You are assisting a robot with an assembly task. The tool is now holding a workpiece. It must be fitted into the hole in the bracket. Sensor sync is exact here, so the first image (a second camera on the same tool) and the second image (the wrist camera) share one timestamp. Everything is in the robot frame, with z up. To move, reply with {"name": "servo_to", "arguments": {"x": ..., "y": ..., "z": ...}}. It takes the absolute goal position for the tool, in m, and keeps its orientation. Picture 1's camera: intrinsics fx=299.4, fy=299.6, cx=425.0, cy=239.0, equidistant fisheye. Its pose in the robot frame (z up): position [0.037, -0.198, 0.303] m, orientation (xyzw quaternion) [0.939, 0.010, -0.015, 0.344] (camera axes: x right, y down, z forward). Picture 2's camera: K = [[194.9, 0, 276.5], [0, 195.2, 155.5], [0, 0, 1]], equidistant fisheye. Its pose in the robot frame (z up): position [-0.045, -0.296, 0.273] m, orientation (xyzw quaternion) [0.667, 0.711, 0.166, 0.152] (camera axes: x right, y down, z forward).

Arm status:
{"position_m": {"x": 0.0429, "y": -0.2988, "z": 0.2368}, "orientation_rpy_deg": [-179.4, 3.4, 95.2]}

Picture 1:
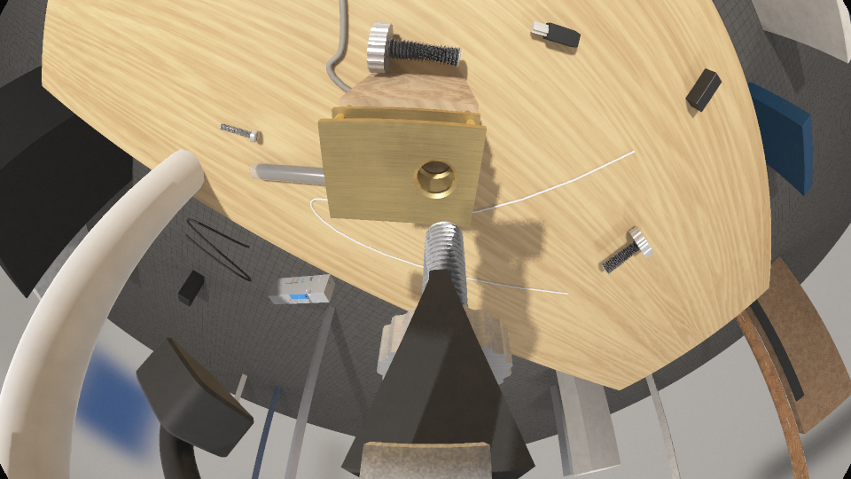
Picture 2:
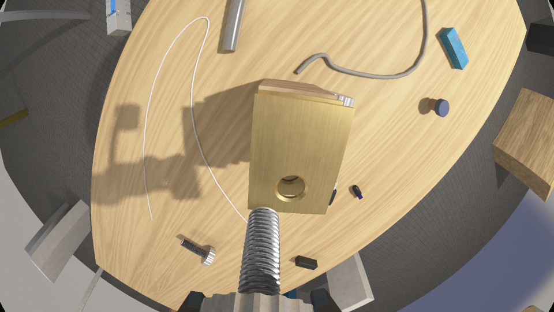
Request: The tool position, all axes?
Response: {"x": 0.0429, "y": -0.2988, "z": 0.2368}
